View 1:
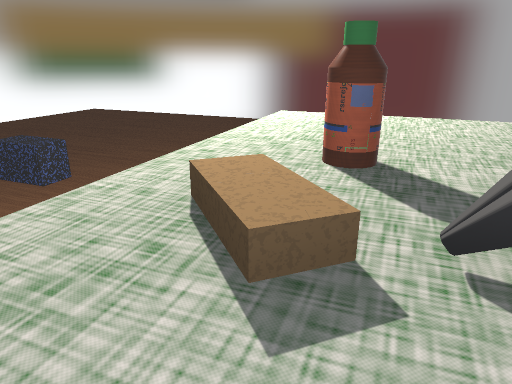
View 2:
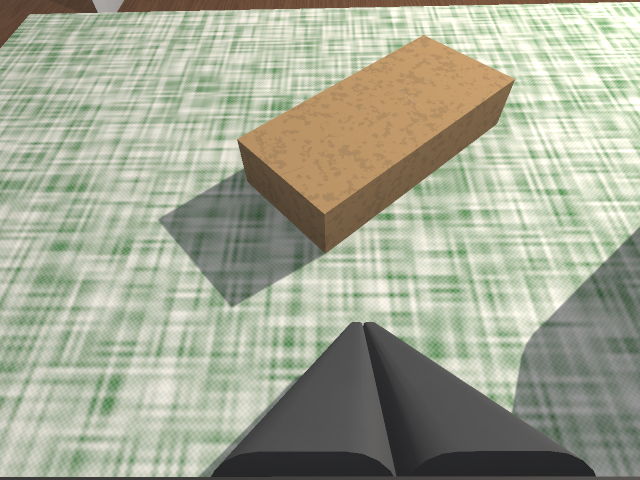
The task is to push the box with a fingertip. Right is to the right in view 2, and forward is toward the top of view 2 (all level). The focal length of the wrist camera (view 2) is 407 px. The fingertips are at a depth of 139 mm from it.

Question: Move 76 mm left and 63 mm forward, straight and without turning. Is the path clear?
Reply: Yes.

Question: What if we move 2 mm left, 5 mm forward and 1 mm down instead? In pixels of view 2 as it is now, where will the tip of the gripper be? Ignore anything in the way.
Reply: [356, 320]

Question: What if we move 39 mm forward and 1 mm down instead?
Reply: [356, 242]
